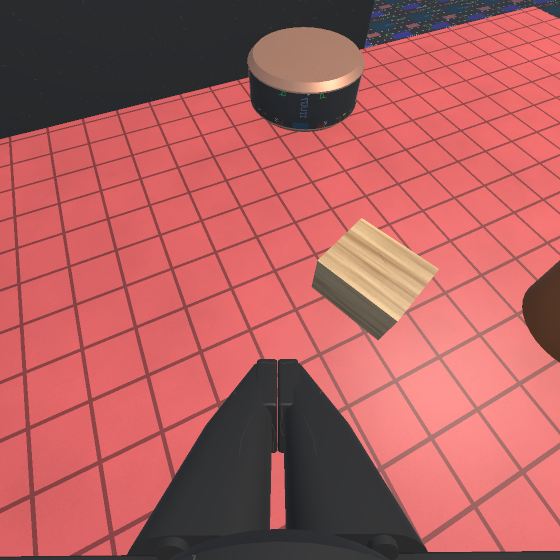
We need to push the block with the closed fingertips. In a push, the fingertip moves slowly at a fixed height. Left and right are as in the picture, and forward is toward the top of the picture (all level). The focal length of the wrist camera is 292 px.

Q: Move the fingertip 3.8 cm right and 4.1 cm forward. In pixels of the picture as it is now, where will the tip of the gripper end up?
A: (357, 289)

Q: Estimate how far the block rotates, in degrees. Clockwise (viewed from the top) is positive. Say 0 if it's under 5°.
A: 0
